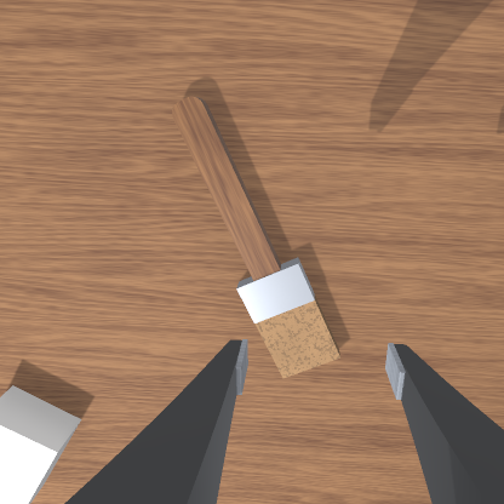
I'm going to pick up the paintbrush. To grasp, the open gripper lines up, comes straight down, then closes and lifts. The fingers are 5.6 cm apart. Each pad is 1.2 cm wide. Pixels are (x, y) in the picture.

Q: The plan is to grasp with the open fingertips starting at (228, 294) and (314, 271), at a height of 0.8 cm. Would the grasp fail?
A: No
